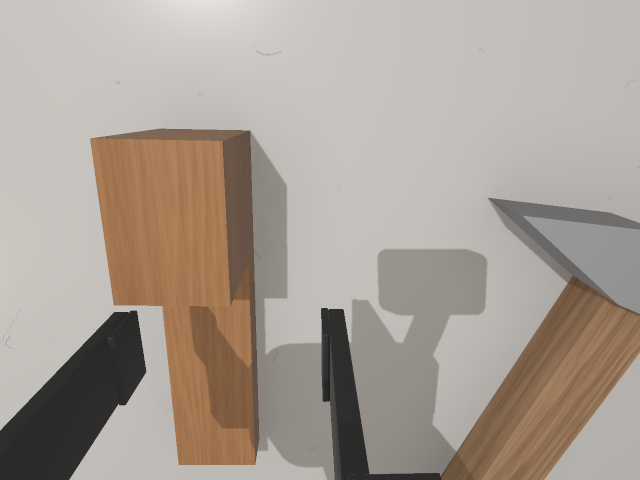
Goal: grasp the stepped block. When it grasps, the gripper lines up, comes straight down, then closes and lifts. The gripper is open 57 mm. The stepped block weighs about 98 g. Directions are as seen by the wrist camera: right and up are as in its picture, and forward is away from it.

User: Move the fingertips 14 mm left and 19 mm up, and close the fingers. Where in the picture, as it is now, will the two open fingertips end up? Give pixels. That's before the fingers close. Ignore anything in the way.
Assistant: [98, 281] and [276, 279]

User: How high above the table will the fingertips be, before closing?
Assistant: 50 mm

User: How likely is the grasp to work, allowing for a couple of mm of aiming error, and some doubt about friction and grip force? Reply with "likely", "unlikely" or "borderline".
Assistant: likely
